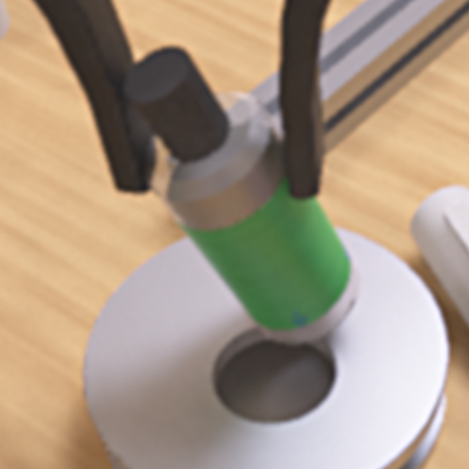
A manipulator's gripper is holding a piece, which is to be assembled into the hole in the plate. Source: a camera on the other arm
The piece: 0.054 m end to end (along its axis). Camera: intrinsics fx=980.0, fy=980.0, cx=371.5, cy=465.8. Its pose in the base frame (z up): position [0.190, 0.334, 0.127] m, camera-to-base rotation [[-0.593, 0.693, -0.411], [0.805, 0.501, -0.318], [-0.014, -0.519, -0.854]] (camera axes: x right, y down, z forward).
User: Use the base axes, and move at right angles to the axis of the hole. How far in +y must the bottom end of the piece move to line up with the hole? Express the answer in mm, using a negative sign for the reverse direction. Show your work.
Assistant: Move right ≈ -8.0 mm, along [-0.70, 0.71, 0.00]
Move away from the camera ≈ -11.2 mm, along [-0.71, -0.70, 0.00]
y: -8.0 × 0.71 + -11.2 × -0.7 = 2.2 mm
So: +2.2
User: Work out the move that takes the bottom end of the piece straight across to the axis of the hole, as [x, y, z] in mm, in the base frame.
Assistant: [13.6, 2.2, 0.0]
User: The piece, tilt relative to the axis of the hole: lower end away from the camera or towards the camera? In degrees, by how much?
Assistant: 1° away
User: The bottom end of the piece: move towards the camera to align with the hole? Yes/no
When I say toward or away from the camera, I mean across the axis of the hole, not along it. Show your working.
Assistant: Lower end at (310, 301), hole at (274, 372)
Gap along the axis ≈ 4.9 mm
Pushed straight in, it lands at (312, 318)
Its miss has a component of 48.5 px away from the camera
Scale that way ≈ 4.32 px/mm
Offset = 48.5 / 4.32 = 11.2 mm
So: yes
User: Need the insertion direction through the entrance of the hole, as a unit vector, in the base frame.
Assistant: [0.00, 0.00, -1.00]
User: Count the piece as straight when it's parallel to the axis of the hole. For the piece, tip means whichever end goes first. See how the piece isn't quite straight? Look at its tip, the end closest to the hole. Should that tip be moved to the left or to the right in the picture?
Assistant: Left
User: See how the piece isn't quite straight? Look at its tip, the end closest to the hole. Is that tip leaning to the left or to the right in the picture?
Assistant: Right
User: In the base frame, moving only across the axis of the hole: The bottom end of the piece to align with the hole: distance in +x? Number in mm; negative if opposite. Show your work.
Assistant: Move right ≈ -8.0 mm, along [-0.70, 0.71, 0.00]
Move away from the camera ≈ -11.2 mm, along [-0.71, -0.70, 0.00]
x: -8.0 × -0.7 + -11.2 × -0.71 = 13.6 mm
So: +13.6
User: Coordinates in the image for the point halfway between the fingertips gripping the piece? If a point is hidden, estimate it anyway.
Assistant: (223, 178)
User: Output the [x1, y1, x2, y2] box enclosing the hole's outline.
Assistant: [211, 323, 338, 424]
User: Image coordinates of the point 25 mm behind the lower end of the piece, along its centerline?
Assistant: (250, 211)
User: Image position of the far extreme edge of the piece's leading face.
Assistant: (304, 266)
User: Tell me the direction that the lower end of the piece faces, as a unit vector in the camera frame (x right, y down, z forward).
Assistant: [0.33, 0.43, 0.84]
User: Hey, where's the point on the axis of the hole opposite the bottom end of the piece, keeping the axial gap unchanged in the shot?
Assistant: (272, 355)
